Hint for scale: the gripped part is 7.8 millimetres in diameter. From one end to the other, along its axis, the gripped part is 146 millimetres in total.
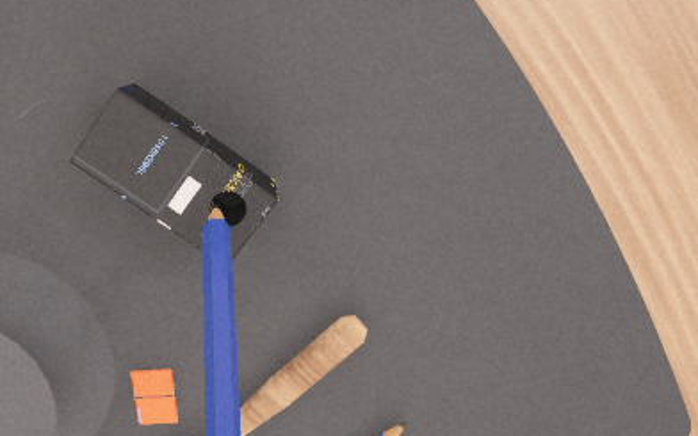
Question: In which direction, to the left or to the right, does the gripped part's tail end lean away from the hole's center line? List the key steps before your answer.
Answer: Leading end at (215, 205)
50 mm back along its center line: (220, 336)
If it were straight, that would be at (202, 256)
The difference has a component of 17.2 px to the right
At about 4.32 px/mm, that's 17.2 / 4.32 = 4.0 mm
Its tail end leans asin(4.0 / 50) = 5° that way, so its leading end points to the left
=> right

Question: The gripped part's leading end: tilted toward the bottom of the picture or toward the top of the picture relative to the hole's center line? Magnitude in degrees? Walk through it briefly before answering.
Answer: Leading end at (215, 205)
50 mm back along its center line: (220, 336)
If it were straight, that would be at (202, 256)
The difference has a component of 87.1 px toward the bottom of the picture
At about 4.03 px/mm, that's 87.1 / 4.03 = 21.6 mm
Its tail end leans asin(21.6 / 50) = 26° that way, so its leading end points toward the top of the picture
=> 26° up

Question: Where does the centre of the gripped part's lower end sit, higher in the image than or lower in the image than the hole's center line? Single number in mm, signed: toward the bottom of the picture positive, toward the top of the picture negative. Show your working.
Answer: Leading end at (215, 205), hole at (228, 208)
Gap along the axis ≈ 2.1 mm
Pushed straight in, it lands at (216, 204)
Its miss has a component of 4.3 px toward the top of the picture
Scale that way ≈ 3.27 px/mm
Offset = 4.3 / 3.27 = 1.3 mm
=> -1.3
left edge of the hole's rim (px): (209, 208)
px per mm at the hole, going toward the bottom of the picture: 3.3
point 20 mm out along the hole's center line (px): (225, 225)
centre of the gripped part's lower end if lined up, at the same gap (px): (227, 210)
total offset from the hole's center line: 3.8 mm
